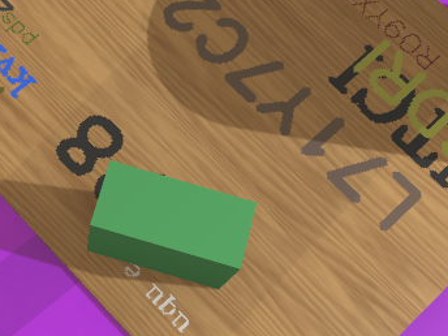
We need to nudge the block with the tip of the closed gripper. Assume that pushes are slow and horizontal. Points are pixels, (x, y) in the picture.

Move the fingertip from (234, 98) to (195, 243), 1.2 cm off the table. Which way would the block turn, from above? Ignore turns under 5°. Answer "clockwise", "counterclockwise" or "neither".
clockwise
